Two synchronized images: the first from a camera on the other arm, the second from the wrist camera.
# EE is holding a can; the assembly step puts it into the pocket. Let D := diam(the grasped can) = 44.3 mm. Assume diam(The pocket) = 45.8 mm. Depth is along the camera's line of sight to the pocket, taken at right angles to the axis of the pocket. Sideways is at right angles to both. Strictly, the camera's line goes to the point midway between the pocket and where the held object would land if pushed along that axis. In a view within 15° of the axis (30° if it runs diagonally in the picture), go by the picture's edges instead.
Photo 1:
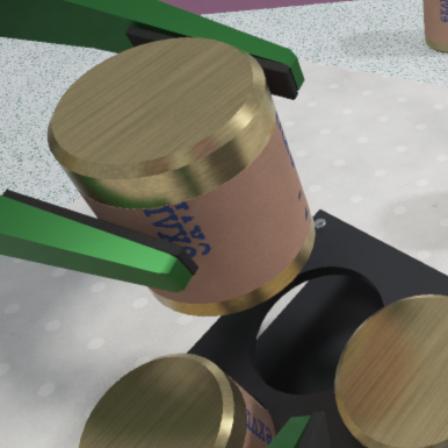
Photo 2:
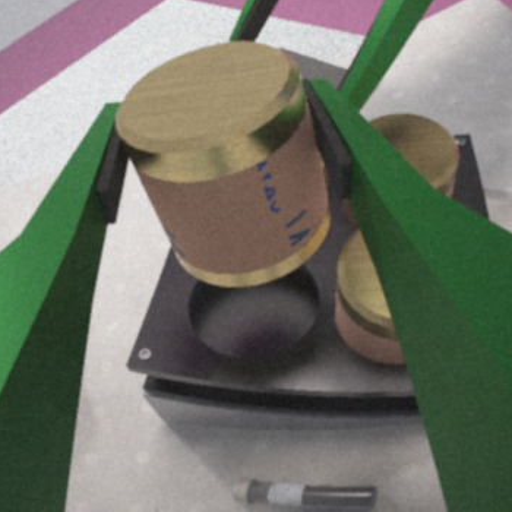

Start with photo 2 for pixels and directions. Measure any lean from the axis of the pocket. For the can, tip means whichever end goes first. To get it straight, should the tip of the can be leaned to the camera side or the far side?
Lean it 6° to the far side.

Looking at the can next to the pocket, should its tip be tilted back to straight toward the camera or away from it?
Its tip should be tilted back away from the camera.

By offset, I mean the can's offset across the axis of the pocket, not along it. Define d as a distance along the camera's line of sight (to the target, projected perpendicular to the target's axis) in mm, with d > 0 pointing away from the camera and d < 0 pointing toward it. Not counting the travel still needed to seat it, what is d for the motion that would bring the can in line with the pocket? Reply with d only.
3.5

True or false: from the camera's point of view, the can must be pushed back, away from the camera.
True

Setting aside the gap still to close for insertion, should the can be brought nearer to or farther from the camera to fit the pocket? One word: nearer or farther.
farther

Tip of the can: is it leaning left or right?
Right.

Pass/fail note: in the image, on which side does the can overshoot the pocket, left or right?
Right

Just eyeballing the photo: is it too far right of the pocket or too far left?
It's too far right.
